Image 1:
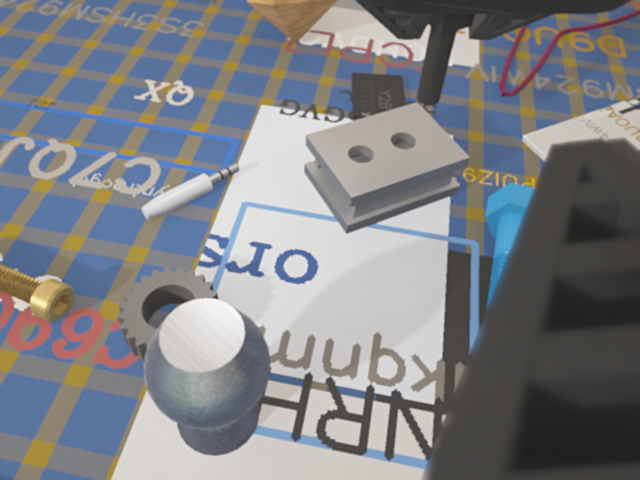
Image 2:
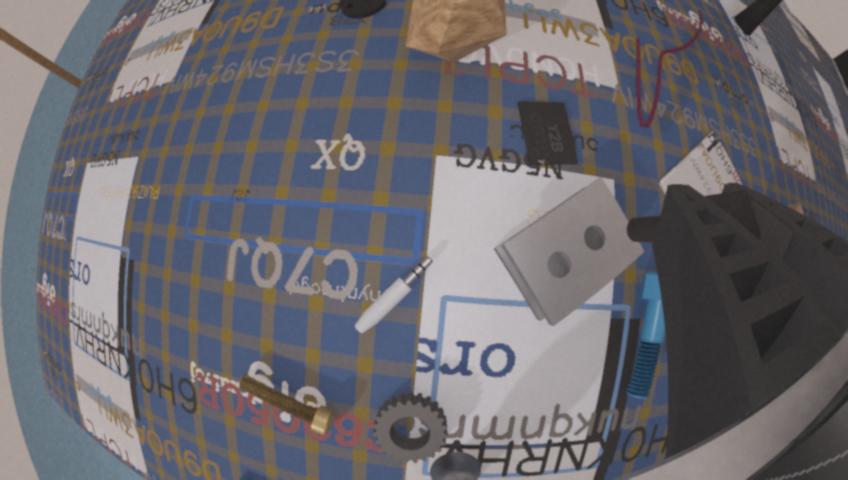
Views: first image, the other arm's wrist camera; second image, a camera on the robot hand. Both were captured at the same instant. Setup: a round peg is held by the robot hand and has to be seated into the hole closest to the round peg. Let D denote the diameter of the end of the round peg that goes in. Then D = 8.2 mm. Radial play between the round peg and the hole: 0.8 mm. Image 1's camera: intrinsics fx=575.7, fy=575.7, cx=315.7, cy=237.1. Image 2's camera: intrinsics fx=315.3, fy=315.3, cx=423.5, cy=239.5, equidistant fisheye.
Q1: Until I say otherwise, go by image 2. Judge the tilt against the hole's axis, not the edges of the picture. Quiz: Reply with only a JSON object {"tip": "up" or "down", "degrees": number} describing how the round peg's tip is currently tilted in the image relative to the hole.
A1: {"tip": "up", "degrees": 7}

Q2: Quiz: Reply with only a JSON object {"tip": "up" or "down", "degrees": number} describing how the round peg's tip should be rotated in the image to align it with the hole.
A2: {"tip": "down", "degrees": 7}

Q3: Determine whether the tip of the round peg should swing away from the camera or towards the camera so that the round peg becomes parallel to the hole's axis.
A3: towards

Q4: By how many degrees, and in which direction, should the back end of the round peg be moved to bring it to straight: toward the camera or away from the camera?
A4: 3°, away from the camera

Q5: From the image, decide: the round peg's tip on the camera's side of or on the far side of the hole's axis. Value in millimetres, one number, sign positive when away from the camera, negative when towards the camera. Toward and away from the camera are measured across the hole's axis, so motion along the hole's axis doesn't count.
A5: 5.2
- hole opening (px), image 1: [403, 140]
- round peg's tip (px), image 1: [427, 99]
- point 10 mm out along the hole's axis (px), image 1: [408, 119]
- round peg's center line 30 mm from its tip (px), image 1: [444, 27]
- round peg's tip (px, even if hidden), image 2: [634, 229]
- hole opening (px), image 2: [594, 237]
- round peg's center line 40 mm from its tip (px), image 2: [722, 227]
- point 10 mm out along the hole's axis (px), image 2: [608, 234]
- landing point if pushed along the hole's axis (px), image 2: [606, 236]
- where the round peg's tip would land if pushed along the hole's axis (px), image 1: [417, 141]

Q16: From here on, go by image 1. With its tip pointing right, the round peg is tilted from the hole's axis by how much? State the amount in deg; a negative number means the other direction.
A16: 1
